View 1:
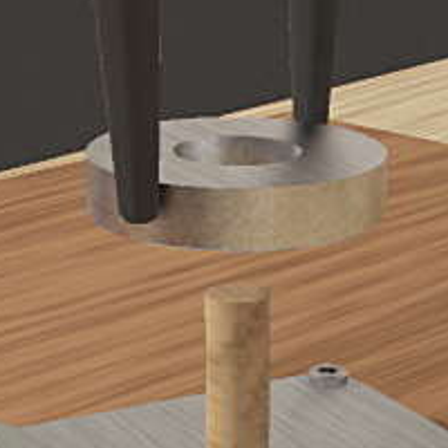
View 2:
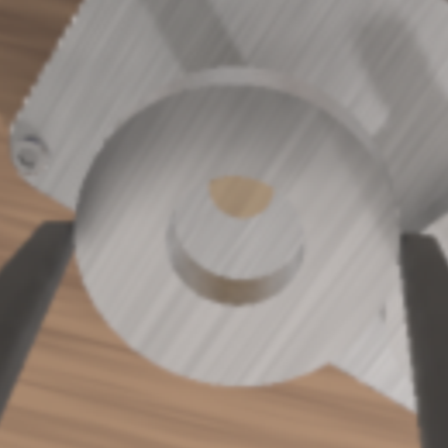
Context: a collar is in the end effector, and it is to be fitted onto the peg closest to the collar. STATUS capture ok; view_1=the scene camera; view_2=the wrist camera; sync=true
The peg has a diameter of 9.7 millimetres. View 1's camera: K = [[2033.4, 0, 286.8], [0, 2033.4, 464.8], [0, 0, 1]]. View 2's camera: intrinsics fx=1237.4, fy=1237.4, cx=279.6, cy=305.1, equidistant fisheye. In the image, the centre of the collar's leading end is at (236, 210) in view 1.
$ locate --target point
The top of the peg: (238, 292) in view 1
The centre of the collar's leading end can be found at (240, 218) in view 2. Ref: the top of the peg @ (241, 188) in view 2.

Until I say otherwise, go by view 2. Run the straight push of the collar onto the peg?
Yes. It's lined up and straight, so slide it straight on.
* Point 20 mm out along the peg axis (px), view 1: (238, 160)
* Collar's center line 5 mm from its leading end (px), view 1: (236, 177)
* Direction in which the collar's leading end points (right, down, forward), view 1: [-0.01, 0.93, 0.38]
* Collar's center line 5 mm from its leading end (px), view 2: (237, 231)
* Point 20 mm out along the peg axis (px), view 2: (230, 238)
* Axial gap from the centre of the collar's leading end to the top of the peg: 12.8 mm
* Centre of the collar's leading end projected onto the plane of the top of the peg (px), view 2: (246, 187)
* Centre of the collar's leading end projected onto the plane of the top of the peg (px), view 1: (236, 294)
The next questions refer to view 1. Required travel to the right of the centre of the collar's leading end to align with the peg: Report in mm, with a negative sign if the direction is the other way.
0.3
